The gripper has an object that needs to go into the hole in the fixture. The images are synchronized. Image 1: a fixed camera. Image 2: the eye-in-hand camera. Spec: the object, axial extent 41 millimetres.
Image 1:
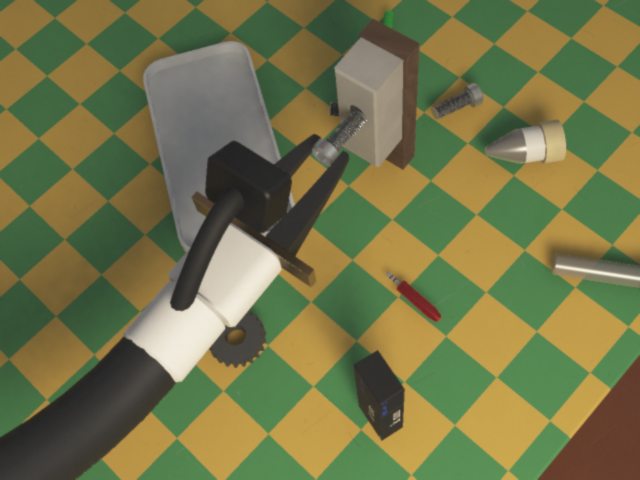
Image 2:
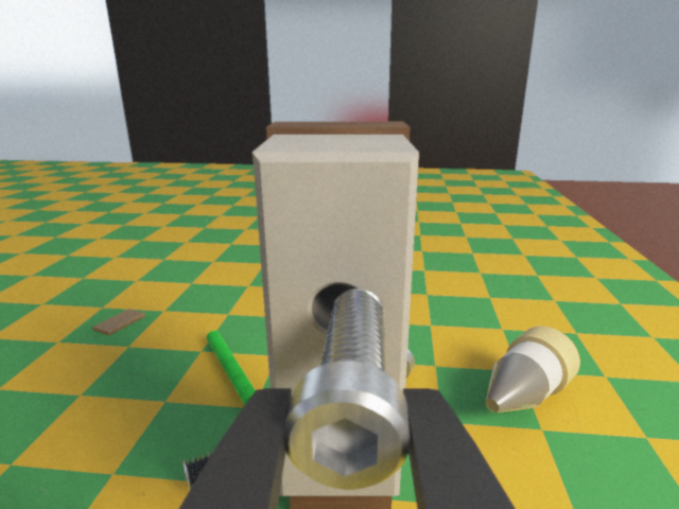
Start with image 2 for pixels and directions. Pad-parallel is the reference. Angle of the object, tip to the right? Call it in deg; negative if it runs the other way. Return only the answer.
4
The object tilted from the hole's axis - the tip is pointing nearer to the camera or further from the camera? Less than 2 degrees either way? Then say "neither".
neither
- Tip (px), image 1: (360, 116)
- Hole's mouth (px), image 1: (356, 112)
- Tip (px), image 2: (358, 311)
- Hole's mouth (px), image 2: (338, 310)
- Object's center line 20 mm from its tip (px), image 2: (353, 363)
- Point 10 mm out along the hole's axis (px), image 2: (337, 333)
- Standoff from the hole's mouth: 0.14 cm
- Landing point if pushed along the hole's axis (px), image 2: (357, 308)
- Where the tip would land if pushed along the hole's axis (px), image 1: (361, 115)
